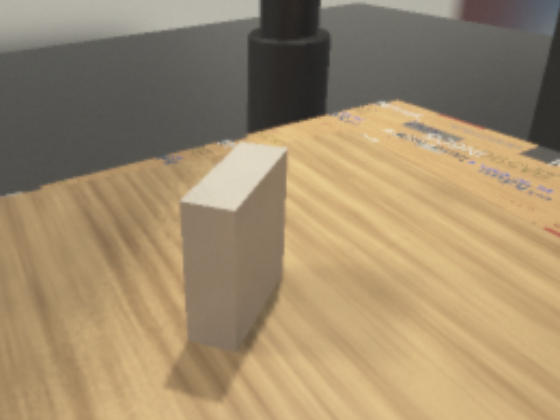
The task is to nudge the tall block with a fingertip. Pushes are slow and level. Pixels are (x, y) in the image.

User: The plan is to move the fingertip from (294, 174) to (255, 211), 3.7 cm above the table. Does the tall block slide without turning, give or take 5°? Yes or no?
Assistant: Yes
